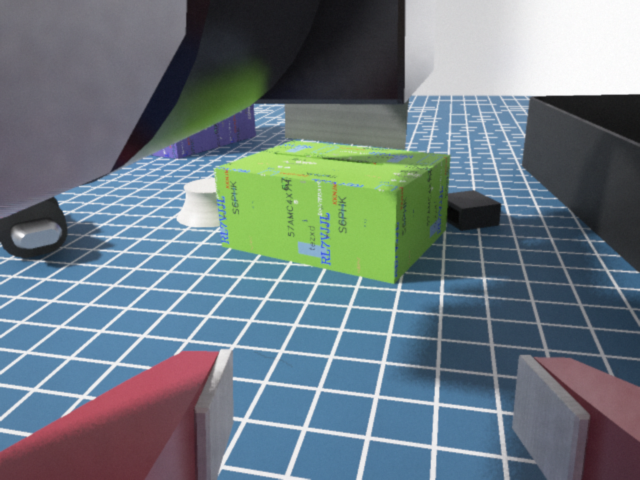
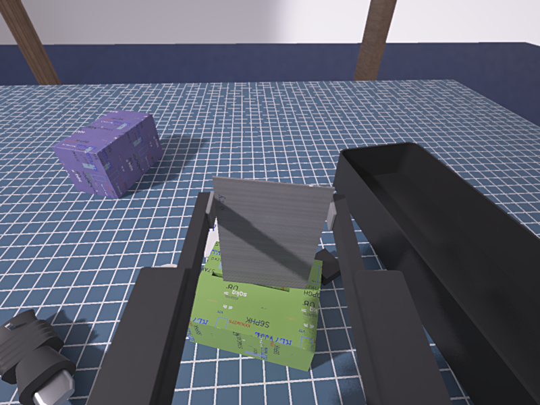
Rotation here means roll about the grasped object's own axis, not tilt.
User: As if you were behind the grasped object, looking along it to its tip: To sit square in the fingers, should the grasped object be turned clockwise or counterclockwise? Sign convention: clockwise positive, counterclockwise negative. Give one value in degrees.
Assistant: -3.5
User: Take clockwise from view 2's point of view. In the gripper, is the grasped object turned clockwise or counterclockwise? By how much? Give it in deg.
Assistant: Clockwise, 3.5°
